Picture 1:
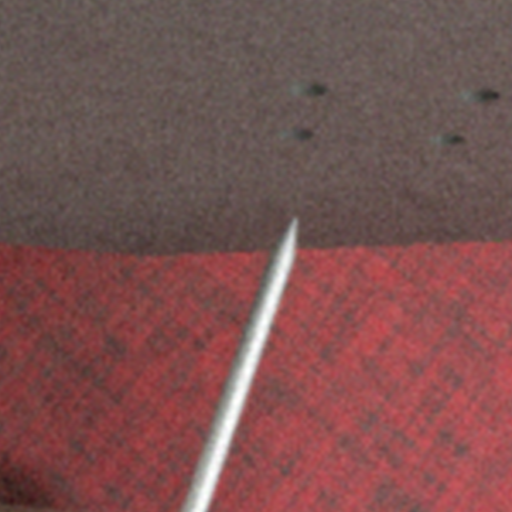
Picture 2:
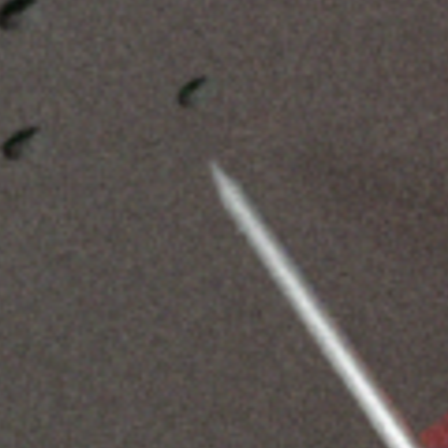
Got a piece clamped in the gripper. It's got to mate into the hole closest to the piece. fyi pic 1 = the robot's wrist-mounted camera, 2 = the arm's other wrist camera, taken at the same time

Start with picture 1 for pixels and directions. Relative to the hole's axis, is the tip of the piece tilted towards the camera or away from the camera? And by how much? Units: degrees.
Towards, 12°
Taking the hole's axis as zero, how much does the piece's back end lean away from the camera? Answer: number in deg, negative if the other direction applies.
12
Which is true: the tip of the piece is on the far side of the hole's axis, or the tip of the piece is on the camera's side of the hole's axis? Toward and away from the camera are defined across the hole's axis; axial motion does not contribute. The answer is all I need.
Camera's side
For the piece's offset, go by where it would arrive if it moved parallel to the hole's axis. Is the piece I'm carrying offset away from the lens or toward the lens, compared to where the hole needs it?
It's offset toward the lens.
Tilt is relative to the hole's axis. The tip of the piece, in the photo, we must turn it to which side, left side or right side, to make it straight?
left
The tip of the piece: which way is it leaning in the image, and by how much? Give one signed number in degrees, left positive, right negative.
-19°
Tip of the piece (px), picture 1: [295, 218]
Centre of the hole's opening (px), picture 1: [294, 134]
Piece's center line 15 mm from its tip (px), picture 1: [241, 371]
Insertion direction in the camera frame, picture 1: [0.02, -0.91, 0.41]
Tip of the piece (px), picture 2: [212, 162]
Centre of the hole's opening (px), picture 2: [197, 92]
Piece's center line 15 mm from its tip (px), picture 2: [304, 297]
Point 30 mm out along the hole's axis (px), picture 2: [331, 334]
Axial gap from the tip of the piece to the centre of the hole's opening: 8.8 mm
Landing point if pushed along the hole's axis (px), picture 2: [177, 98]
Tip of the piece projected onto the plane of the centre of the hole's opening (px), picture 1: [296, 130]
